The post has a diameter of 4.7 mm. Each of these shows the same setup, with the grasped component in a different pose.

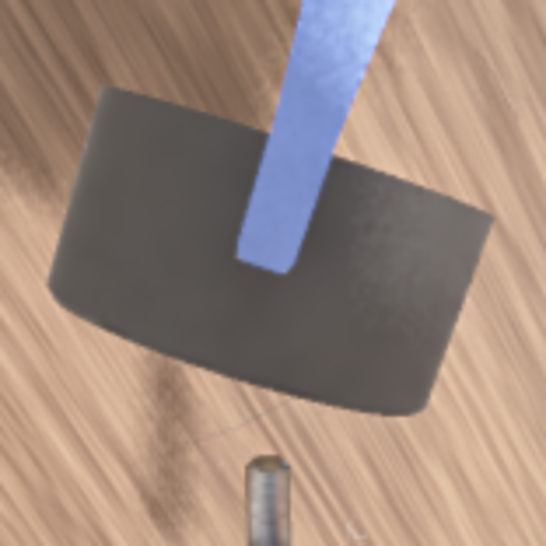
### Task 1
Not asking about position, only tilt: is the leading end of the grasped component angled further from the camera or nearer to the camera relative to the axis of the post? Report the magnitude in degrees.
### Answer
nearer, 0.4 degrees
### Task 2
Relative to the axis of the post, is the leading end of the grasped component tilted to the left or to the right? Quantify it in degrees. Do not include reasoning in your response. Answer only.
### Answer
left, 18.6 degrees
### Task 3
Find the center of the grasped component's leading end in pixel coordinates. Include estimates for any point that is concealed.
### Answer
(236,350)

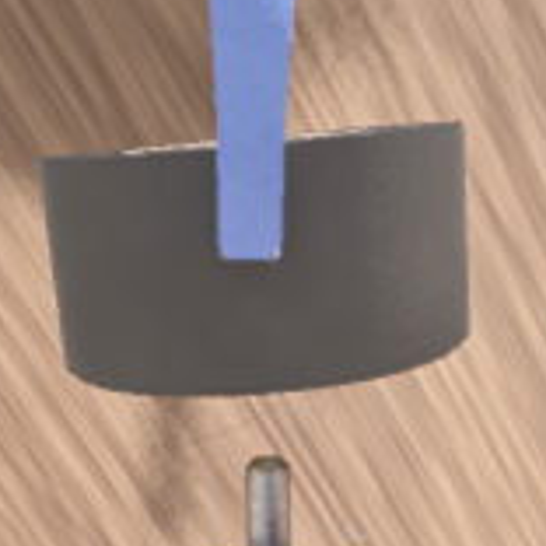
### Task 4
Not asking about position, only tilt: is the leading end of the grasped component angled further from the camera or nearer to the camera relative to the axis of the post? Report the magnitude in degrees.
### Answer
further, 3.2 degrees
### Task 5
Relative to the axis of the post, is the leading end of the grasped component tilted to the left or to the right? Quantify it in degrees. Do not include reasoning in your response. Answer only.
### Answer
right, 4.1 degrees
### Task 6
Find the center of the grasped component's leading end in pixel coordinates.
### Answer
(267,350)

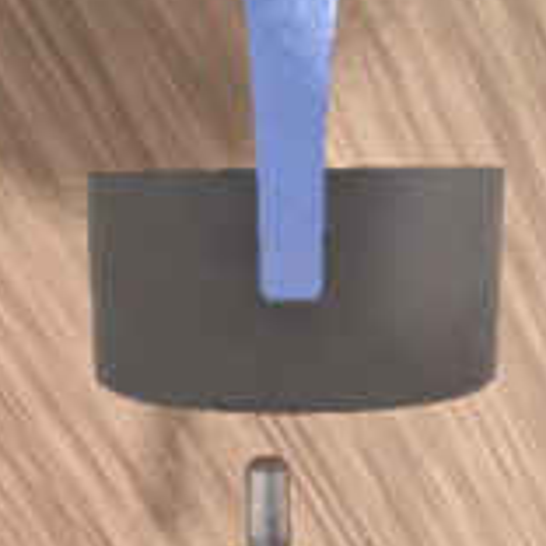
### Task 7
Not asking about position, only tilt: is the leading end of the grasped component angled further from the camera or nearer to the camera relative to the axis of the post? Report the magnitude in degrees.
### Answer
0.0 degrees
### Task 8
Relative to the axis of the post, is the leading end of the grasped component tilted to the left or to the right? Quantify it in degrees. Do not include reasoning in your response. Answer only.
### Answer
0.0 degrees
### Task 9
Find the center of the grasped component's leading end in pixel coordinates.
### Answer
(294,377)

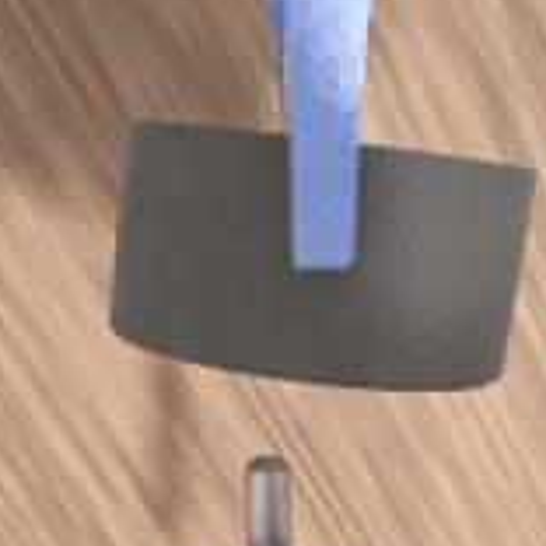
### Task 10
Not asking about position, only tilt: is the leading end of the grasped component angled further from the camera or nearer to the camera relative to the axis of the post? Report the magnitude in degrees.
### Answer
further, 0.2 degrees
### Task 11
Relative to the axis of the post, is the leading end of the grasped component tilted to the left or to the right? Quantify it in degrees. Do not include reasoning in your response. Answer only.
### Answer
left, 7.6 degrees
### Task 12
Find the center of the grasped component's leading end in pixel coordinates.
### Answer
(304,352)

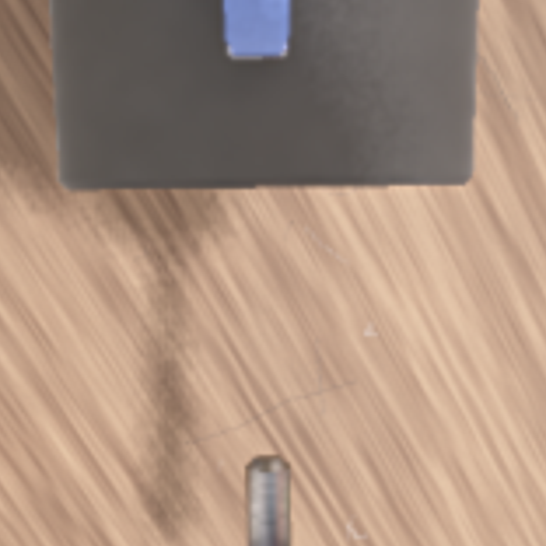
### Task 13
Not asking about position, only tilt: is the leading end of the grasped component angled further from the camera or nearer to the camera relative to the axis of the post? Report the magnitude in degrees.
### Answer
0.0 degrees
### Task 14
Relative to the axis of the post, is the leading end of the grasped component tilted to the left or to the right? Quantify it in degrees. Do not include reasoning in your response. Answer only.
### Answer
0.0 degrees
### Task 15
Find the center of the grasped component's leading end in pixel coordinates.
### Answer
(265,187)

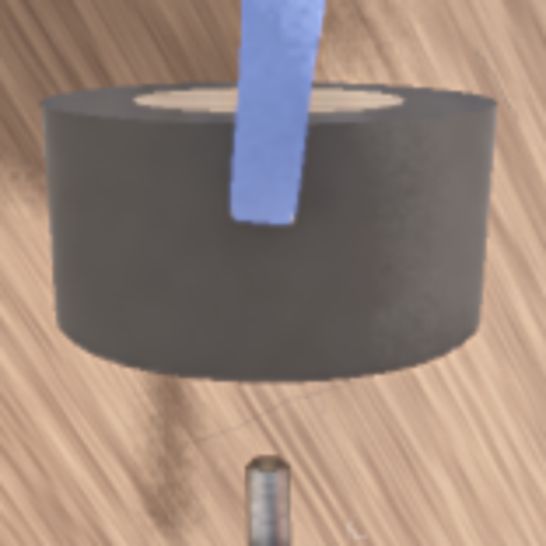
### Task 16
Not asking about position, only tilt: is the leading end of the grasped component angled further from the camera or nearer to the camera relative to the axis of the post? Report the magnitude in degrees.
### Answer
further, 8.9 degrees
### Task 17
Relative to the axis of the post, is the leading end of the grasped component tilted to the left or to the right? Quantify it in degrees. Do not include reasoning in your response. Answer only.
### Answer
left, 0.8 degrees
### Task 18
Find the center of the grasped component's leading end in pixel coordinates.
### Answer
(267,319)

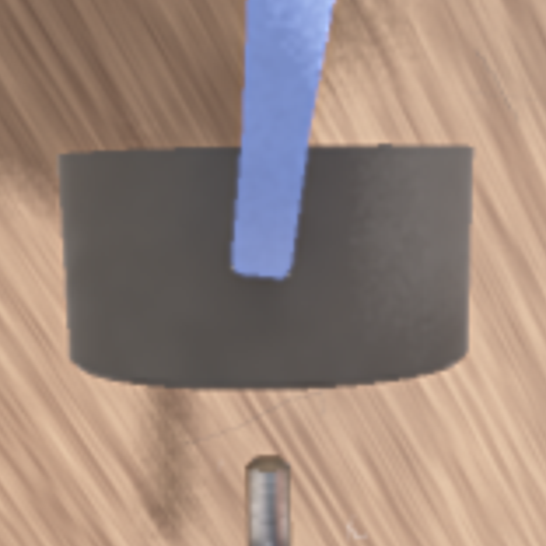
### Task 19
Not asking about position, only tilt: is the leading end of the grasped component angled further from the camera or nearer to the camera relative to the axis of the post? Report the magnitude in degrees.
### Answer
further, 0.1 degrees
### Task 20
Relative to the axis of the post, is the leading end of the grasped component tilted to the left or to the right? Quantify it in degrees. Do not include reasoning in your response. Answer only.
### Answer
right, 0.3 degrees
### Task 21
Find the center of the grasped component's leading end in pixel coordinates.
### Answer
(268,357)

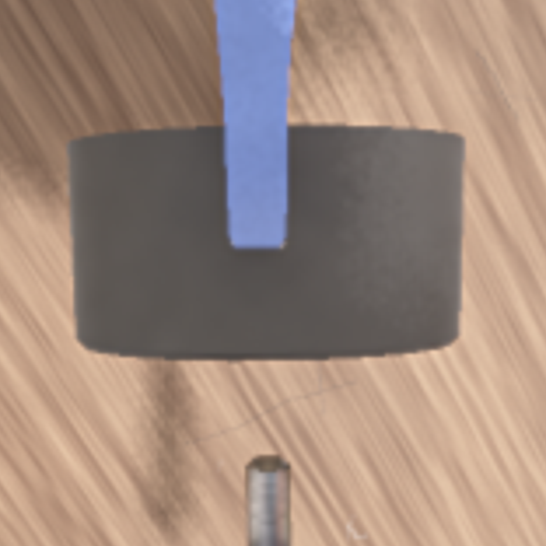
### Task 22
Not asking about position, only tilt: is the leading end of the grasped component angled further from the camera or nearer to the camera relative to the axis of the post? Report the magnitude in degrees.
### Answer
nearer, 2.5 degrees
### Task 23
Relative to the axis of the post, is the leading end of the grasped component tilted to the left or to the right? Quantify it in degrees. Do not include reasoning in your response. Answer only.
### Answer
0.0 degrees
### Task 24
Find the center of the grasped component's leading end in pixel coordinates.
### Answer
(267,342)
